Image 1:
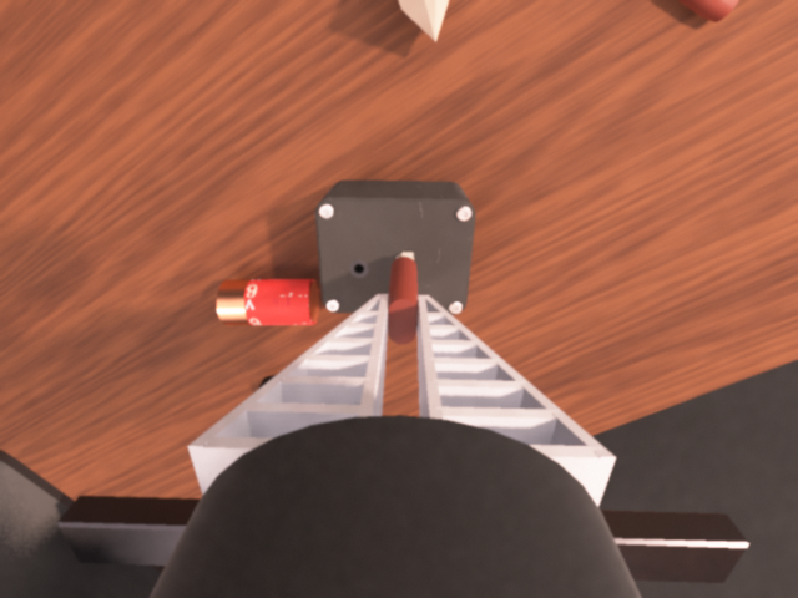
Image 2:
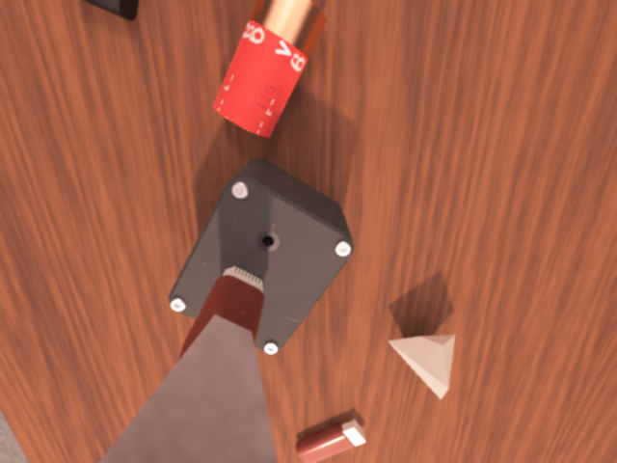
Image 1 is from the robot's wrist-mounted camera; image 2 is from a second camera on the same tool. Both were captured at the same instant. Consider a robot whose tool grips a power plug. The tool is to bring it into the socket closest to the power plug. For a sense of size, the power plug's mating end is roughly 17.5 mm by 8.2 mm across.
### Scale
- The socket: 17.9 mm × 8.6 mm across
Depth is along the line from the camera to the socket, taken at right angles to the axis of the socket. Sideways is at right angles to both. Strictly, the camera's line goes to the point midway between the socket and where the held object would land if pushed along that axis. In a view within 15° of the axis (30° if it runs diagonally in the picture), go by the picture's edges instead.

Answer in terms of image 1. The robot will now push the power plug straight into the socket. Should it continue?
Yes. It's lined up and straight, so slide it straight in.
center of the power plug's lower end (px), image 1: [403, 269]
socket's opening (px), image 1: [403, 269]
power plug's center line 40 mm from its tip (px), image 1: [402, 311]
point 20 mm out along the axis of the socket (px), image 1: [403, 288]
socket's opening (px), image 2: [244, 279]
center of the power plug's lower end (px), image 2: [244, 280]
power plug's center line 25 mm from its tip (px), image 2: [230, 318]
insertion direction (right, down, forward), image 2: [0.00, -0.38, 0.92]
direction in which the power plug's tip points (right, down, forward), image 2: [0.00, -0.38, 0.93]
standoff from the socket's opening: 0.2 mm
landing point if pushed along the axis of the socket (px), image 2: [244, 279]
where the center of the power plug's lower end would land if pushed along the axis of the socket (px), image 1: [403, 269]
